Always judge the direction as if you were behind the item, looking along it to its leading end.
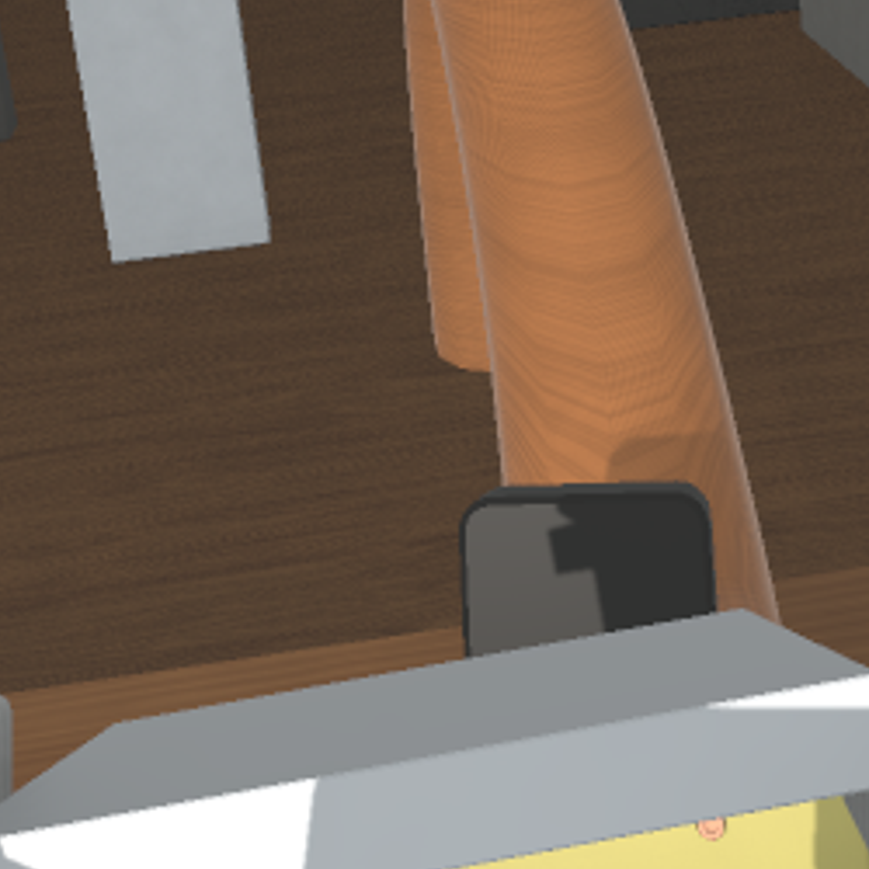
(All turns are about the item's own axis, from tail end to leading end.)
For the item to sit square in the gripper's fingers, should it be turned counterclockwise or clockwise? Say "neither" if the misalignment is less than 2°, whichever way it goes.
clockwise
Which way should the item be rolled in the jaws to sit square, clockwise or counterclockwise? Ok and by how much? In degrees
clockwise, 10°
